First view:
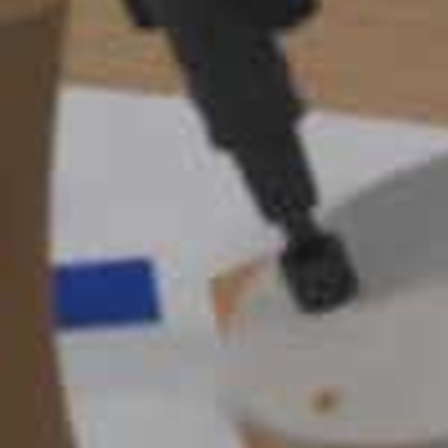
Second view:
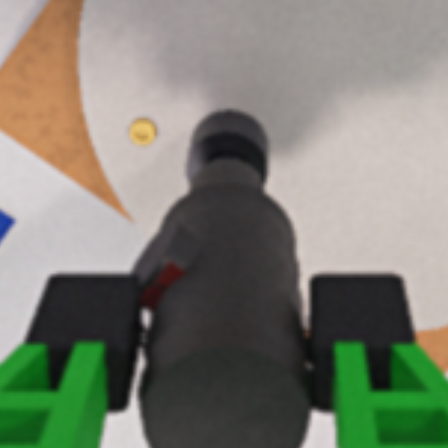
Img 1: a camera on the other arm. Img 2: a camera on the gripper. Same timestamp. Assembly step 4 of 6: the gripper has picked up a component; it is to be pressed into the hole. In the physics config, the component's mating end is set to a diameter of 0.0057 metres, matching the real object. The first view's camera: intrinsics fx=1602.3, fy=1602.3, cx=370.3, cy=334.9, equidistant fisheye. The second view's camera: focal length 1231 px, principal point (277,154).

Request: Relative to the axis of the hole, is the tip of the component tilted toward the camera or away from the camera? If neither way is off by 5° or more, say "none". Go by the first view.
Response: none
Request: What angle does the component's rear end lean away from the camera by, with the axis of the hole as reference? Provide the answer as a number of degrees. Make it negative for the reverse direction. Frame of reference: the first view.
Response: -2
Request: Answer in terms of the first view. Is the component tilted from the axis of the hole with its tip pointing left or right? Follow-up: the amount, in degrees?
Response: Left, 1°
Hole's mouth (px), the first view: (308,249)
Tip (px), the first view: (307,248)
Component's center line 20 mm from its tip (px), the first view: (266,147)
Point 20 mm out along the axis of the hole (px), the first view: (263,148)
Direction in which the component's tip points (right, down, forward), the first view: [0.31, 0.78, 0.55]
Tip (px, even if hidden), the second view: (227,170)
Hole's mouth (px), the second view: (226,170)
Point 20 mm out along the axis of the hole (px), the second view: (220,230)
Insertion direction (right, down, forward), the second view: [0.00, -0.36, 0.93]
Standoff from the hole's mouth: 0.2 mm
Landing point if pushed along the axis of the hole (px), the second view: (227,170)
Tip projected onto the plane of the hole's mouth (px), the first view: (308,249)
